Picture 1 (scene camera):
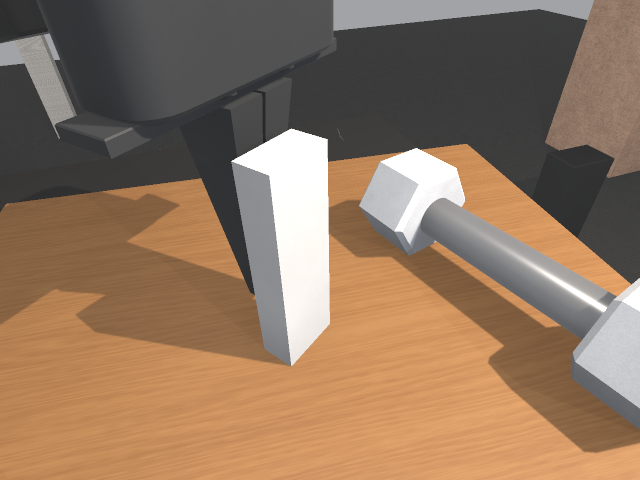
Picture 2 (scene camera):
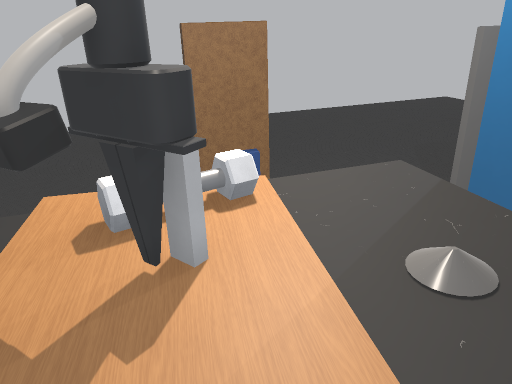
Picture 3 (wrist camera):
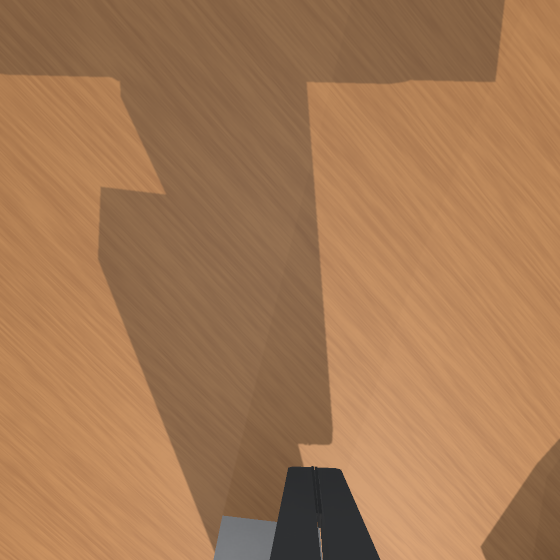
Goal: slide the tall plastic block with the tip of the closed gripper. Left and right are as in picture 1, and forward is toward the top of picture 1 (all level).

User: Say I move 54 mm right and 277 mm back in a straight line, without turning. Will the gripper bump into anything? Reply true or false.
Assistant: true
